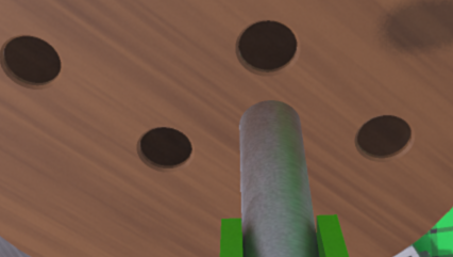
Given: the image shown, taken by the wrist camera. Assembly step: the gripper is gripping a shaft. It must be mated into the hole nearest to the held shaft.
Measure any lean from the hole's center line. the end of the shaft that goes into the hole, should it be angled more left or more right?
right
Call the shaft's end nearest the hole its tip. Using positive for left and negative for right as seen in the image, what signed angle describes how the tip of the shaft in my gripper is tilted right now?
2°
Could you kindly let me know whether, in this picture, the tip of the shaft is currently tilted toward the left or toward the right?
The tip is tilted toward the left.
